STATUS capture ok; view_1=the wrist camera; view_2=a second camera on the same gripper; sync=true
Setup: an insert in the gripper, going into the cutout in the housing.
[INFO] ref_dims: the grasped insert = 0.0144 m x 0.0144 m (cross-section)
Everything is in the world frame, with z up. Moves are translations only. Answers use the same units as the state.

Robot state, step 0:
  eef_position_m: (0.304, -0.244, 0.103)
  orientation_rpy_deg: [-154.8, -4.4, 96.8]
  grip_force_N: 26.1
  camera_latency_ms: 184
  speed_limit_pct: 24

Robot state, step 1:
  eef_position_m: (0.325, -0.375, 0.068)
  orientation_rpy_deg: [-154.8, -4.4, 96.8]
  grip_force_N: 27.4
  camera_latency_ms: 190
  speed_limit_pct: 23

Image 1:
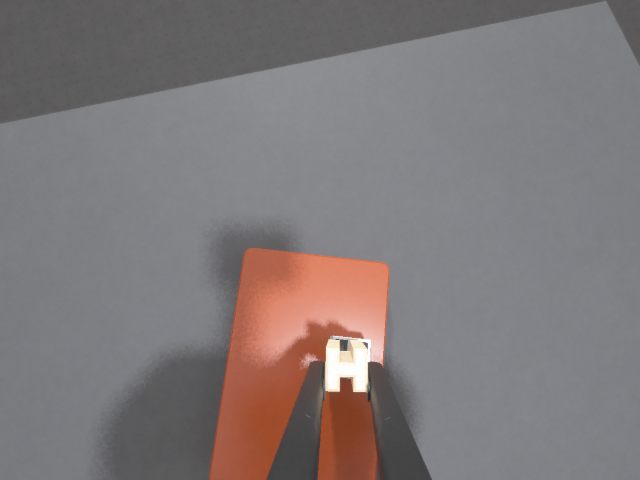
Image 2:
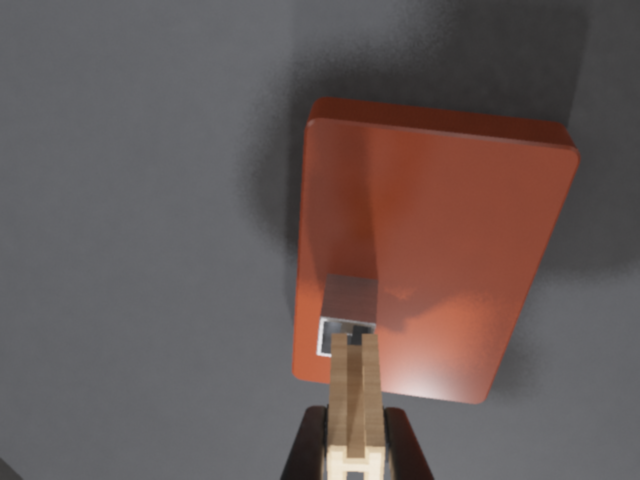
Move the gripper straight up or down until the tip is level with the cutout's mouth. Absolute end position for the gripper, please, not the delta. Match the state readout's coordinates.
(0.325, -0.375, 0.066)

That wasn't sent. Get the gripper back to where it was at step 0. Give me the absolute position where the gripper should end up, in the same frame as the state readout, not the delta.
(0.304, -0.244, 0.103)
